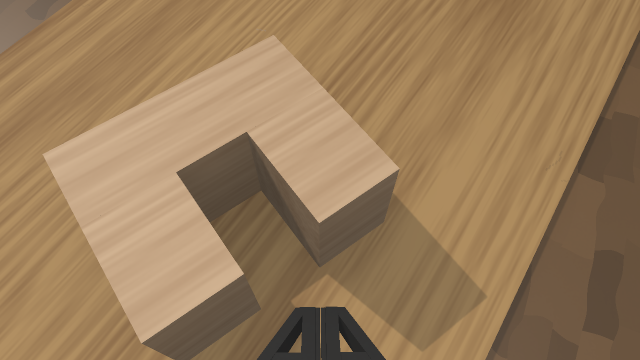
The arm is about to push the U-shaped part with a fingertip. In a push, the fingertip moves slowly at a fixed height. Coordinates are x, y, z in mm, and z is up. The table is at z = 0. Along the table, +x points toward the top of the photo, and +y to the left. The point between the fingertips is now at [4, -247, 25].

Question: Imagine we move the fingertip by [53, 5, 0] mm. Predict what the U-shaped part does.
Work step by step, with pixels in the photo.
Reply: The push goes from [320, 314] to [301, 129].
In the photo, it goes mostly up.
The center of mass is at [226, 185]. Projected to the push's height, it's at [221, 171].
The push's line passes right of the center of mass.
Pushing up, right of the center of mass, turns it counterclockwise.
Answer: It slides, and turns counterclockwise by about 25° (seen from above).
